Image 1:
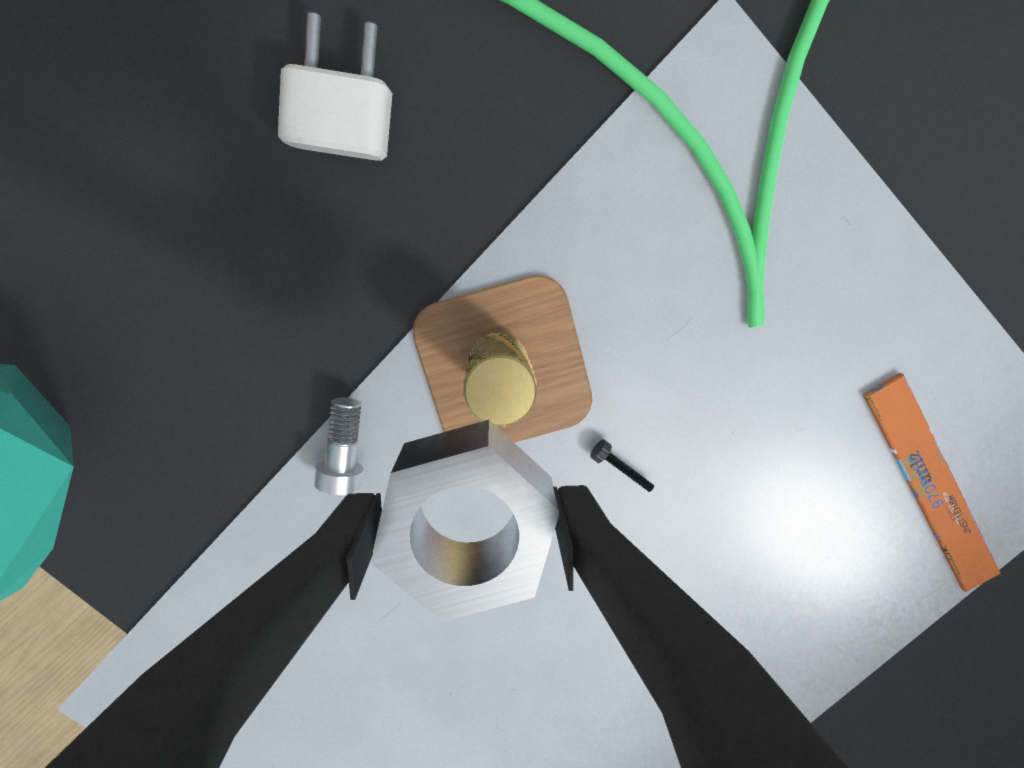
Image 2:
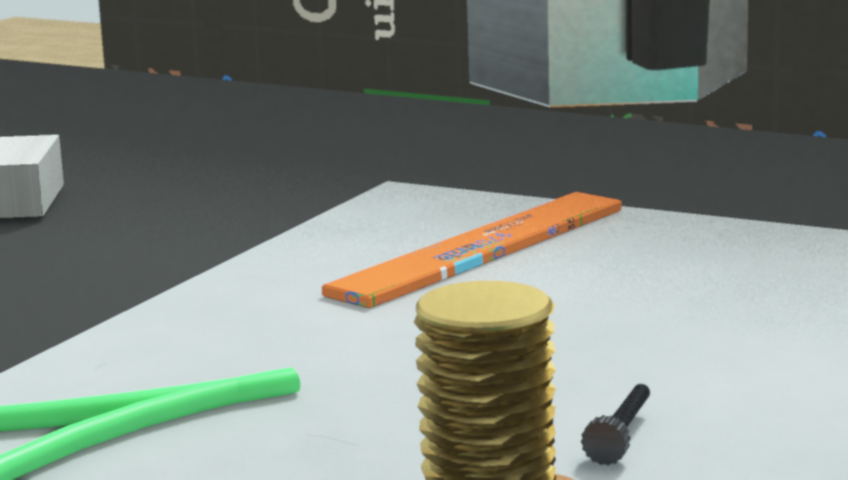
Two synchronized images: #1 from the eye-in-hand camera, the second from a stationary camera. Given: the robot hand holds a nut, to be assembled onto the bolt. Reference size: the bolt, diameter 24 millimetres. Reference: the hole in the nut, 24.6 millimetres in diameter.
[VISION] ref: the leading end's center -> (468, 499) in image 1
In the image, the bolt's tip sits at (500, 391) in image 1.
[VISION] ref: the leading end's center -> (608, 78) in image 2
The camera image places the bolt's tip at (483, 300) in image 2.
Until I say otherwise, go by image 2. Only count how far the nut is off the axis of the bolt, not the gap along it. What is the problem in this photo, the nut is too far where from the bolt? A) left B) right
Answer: B
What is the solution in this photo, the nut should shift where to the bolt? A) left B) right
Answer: A
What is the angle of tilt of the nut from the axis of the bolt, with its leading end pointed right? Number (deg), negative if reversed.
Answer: 0
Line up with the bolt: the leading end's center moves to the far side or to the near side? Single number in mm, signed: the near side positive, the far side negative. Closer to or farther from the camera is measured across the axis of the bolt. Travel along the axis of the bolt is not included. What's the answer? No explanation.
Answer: -2
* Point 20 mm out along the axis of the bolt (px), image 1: (501, 408)
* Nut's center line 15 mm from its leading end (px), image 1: (465, 526)
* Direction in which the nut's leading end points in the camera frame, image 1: [-0.03, -0.23, 0.97]
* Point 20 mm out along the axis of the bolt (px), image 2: (480, 185)
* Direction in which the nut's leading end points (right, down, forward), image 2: [0.04, 0.96, 0.29]
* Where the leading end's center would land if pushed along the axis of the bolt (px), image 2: (609, 303)
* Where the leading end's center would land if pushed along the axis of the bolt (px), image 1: (472, 449)
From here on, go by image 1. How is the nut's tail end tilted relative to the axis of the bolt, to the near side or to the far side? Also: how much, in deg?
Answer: 0 degrees
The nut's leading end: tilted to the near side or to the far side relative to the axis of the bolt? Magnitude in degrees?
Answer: 0 degrees
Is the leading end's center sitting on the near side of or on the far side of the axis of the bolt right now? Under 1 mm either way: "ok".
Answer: Far side
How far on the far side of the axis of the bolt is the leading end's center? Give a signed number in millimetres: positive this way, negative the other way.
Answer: 19
